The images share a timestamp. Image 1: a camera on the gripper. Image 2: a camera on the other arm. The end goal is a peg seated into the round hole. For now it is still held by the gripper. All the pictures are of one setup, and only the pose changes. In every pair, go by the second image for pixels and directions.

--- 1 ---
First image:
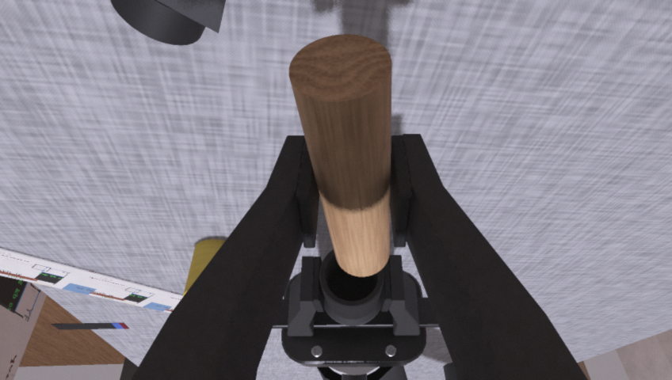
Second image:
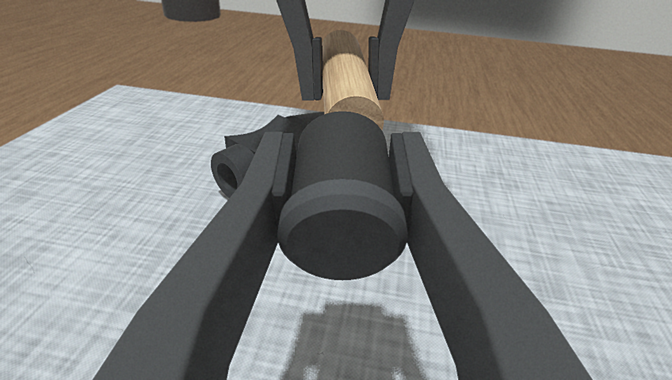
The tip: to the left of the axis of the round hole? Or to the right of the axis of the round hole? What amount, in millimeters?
Right, 3.2 mm

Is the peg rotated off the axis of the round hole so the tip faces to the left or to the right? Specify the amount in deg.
Right, 4 degrees

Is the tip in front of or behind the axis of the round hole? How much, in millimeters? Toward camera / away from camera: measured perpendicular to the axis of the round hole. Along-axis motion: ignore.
Behind, 2.9 mm

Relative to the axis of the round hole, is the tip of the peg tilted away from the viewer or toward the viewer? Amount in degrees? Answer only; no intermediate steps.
Toward, 7 degrees

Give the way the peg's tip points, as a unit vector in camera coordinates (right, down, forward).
[0.06, 0.59, -0.81]

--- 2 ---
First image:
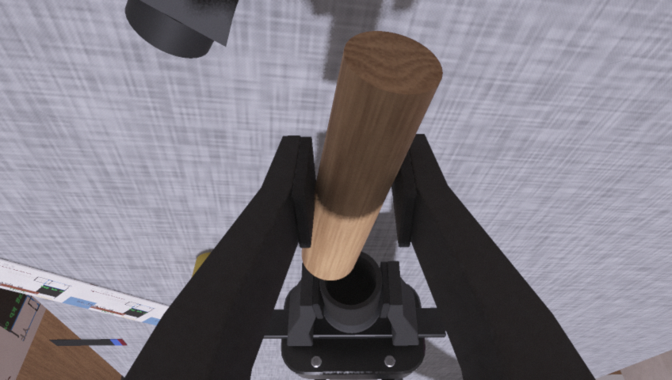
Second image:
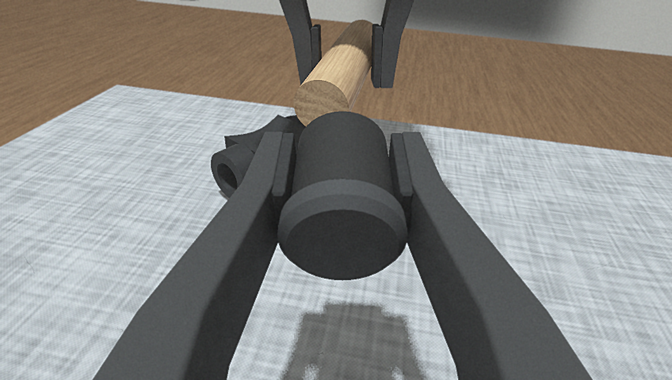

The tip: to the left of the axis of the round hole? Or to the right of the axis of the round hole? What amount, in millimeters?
Left, 5.9 mm

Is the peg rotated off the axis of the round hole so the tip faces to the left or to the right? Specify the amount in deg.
Left, 12 degrees

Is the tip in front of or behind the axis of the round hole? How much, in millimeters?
Behind, 1.2 mm

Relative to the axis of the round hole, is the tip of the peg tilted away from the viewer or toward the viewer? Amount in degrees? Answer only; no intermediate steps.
Toward, 6 degrees

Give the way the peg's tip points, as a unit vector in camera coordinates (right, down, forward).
[-0.21, 0.58, -0.79]

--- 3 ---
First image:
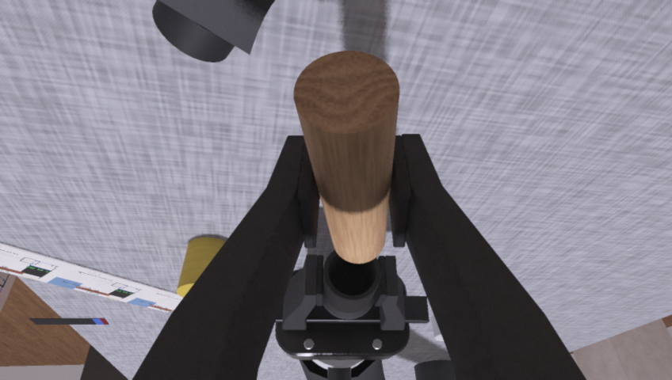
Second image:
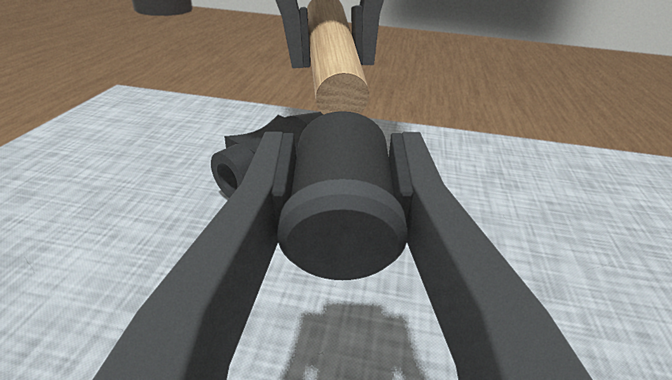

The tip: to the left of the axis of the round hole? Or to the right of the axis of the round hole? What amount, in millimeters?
0.0 mm

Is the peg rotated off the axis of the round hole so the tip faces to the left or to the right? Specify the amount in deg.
Right, 6 degrees

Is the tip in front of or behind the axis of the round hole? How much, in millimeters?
Behind, 2.4 mm

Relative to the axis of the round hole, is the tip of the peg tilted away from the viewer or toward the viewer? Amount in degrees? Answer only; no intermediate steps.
Away, 1 degree

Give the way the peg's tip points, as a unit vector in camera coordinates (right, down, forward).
[0.11, 0.69, -0.72]

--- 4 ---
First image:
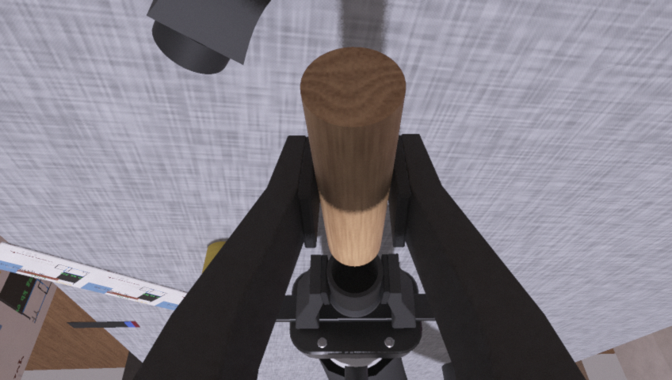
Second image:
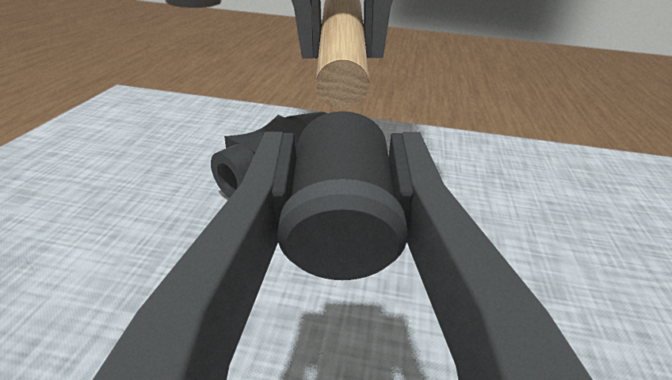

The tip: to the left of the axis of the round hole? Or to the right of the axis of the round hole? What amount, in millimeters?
0.0 mm

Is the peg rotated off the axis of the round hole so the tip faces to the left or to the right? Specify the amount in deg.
0 degrees

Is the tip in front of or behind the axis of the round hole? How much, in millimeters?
0.0 mm

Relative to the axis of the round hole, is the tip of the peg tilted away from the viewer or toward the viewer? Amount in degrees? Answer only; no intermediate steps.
0 degrees

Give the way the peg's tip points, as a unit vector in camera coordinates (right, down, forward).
[0.00, 0.68, -0.74]

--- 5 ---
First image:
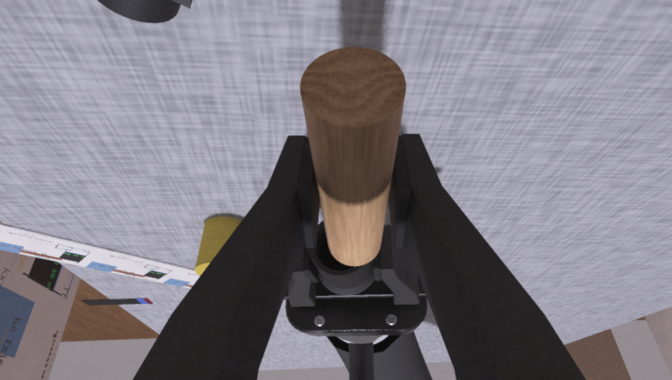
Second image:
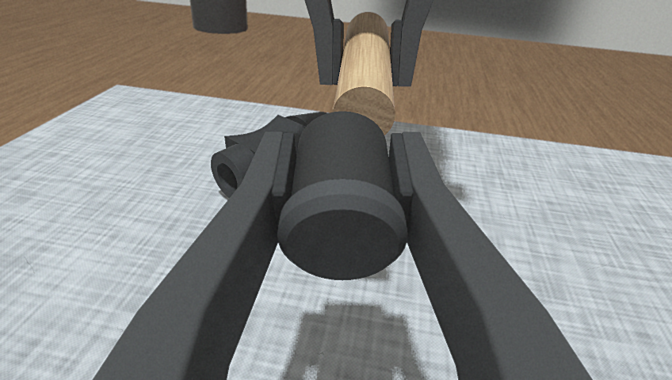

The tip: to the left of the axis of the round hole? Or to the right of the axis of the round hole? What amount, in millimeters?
Right, 5.5 mm

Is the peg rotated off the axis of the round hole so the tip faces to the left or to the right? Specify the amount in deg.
Left, 3 degrees

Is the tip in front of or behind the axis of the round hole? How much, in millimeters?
In front, 1.8 mm

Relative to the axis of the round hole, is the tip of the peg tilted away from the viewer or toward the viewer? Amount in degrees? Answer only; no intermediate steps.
Toward, 4 degrees

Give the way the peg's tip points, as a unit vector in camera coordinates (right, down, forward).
[-0.06, 0.62, -0.78]
